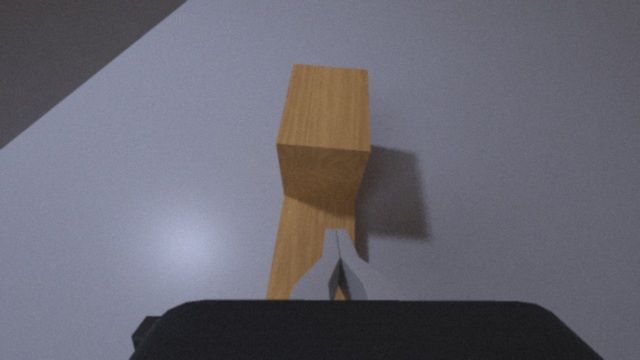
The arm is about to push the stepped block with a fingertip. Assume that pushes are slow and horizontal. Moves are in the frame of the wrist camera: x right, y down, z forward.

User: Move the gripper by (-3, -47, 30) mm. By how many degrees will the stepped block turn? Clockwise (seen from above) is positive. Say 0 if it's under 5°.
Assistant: 0

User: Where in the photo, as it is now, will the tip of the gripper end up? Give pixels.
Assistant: (325, 138)

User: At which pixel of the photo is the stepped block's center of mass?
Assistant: (321, 170)

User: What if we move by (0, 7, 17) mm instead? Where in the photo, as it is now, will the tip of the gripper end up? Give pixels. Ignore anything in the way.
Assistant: (333, 249)

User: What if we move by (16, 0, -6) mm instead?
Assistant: (377, 246)
